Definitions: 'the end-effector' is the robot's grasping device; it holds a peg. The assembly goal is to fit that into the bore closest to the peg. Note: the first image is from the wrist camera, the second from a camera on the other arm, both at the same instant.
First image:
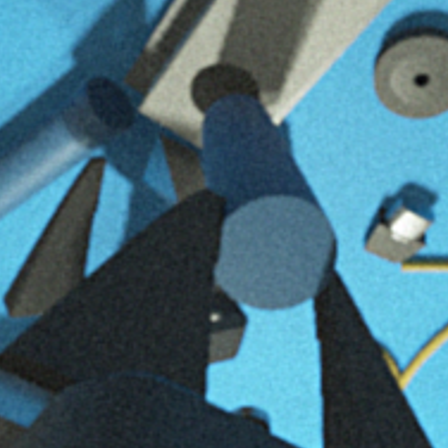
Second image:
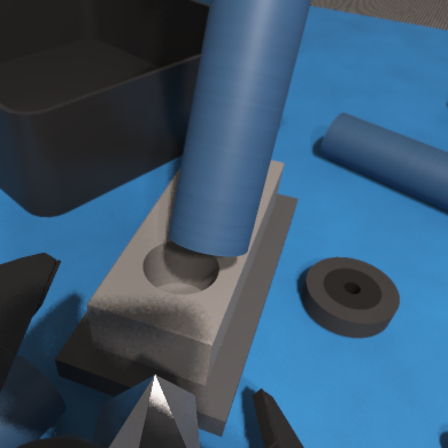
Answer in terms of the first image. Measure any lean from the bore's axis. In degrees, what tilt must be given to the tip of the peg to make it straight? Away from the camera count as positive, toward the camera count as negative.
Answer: -24.0°

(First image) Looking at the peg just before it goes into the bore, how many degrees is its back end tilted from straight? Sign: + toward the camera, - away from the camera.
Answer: +24.0°

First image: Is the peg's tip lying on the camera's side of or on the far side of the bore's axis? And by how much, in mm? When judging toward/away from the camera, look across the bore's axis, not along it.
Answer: far side, 3.0 mm

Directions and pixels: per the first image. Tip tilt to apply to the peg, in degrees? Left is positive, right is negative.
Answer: -7.5°

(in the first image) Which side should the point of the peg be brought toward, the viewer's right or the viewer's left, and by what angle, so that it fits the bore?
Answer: The viewer's right, 7.5°

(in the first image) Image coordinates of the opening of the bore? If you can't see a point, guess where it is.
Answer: (224, 94)

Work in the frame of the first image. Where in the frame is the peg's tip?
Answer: (237, 129)

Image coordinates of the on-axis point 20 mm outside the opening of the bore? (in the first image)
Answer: (214, 125)

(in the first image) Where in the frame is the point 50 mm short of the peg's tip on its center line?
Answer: (251, 175)

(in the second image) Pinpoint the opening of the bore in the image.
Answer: (181, 266)

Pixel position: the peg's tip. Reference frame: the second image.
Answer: (208, 241)

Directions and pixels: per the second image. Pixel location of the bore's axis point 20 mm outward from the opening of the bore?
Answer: (184, 221)

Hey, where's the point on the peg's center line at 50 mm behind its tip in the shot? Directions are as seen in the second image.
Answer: (244, 73)

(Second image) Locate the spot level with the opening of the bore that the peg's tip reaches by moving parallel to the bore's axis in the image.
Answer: (204, 273)

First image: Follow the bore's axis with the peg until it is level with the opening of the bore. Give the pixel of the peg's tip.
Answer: (243, 107)

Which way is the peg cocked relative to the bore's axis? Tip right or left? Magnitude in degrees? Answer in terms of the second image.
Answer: left, 6.1°

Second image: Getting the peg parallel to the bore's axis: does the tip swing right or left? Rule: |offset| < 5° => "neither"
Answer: right
